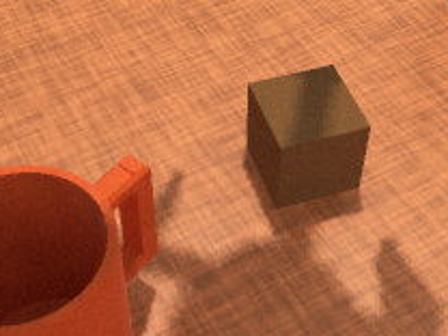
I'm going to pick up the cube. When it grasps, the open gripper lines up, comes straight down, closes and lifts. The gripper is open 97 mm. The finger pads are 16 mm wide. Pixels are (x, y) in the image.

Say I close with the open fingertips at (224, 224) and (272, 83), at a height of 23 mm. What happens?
It slips out as the fingers close.
